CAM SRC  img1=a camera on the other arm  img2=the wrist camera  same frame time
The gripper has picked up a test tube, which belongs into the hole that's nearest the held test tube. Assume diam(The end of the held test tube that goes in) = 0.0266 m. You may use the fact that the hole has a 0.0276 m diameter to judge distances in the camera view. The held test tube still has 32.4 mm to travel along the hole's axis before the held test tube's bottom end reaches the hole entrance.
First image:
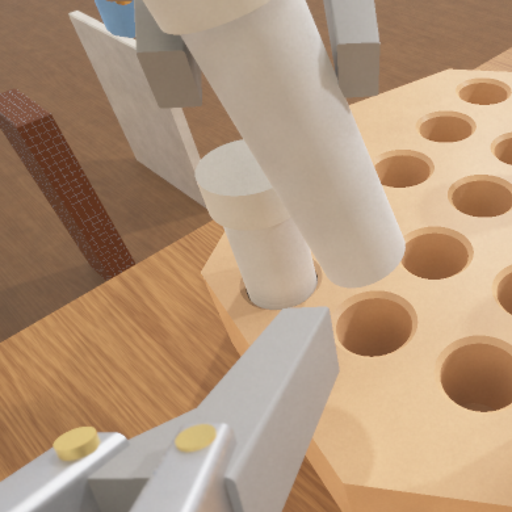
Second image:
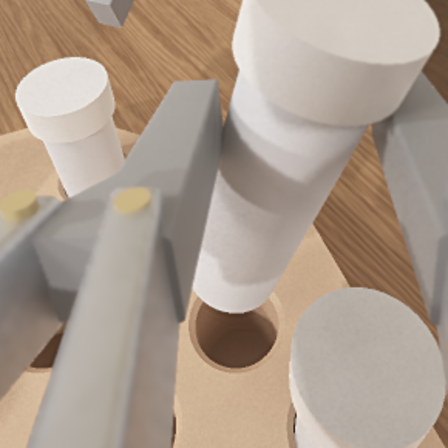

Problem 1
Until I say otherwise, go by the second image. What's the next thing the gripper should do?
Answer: Tilt the test tube's rear end 14 degrees to the left and 3 degrees away from the viewer, pivoting on its leading end. Shift the test tube 0.9 mm toward the viewer. Then slide it straight in.
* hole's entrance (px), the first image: (373, 322)
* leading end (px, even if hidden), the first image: (365, 257)
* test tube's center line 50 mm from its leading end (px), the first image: (294, 116)
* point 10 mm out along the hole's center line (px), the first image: (371, 303)
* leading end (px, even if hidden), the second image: (231, 267)
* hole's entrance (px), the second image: (236, 320)
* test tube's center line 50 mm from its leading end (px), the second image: (277, 158)
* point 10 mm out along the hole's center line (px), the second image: (235, 306)
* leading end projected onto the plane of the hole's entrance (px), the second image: (236, 317)
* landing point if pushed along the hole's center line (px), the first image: (374, 324)
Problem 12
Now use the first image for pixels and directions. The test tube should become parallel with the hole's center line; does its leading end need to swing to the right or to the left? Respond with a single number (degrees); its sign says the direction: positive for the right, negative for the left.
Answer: -15
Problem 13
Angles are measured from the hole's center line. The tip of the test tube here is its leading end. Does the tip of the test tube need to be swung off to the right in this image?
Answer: No.
